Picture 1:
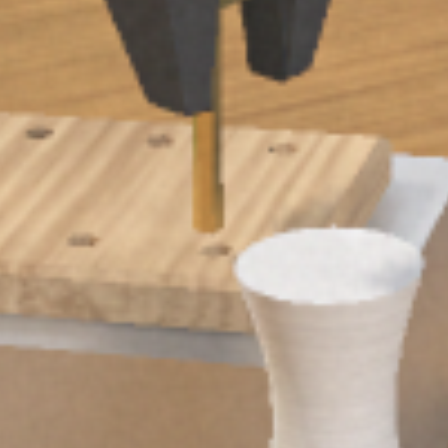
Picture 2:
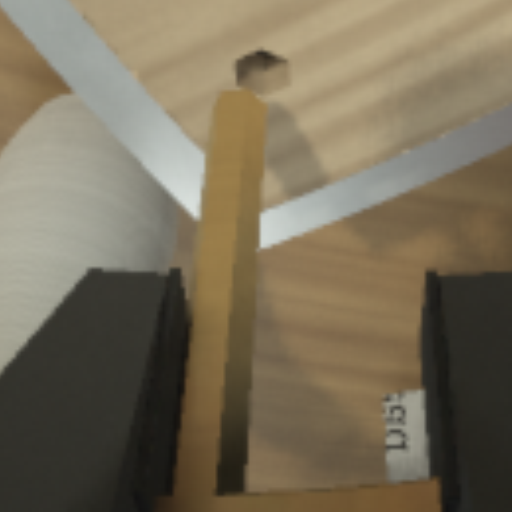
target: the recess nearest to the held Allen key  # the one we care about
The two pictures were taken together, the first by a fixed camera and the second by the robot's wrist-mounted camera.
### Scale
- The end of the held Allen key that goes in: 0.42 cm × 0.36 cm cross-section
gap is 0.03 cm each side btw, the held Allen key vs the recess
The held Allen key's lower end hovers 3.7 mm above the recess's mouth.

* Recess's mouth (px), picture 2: [262, 73]
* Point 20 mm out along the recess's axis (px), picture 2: [243, 273]
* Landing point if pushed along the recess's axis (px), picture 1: [209, 254]
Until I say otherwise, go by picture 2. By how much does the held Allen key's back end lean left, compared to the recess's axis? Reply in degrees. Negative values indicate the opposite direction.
-1
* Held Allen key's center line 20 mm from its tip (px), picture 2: [219, 327]
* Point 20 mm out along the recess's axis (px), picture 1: [210, 114]
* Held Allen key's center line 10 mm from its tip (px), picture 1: [207, 161]
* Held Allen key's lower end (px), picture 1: [208, 229]
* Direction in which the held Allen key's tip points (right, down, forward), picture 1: [0.01, 0.96, 0.28]
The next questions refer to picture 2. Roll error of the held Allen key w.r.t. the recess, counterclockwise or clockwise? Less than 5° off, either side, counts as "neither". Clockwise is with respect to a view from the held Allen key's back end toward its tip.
Clockwise
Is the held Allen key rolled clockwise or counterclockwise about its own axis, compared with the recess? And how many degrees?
22° clockwise
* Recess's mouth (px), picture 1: [216, 250]
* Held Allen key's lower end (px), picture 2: [239, 105]
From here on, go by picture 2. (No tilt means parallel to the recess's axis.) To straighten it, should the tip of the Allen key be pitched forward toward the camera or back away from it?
The tip should be pitched back away from the camera.
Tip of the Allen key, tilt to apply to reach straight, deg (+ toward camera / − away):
-2°
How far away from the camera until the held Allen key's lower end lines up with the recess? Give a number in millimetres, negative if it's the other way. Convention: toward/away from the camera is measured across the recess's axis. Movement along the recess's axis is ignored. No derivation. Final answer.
-0.4
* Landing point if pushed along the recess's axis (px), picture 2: [243, 75]
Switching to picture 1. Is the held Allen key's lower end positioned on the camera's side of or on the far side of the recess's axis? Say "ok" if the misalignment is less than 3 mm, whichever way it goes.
ok
